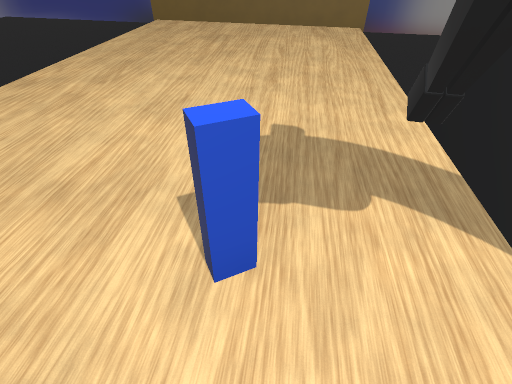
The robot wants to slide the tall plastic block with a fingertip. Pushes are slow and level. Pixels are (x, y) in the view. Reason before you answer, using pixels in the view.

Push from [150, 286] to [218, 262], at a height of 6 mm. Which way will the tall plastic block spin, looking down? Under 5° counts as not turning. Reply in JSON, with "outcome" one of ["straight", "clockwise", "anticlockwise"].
Center of mass: [226, 203]
The line of the push goes through the center of mass.
That leaves almost no lever to turn it.
Answer: {"outcome": "straight"}
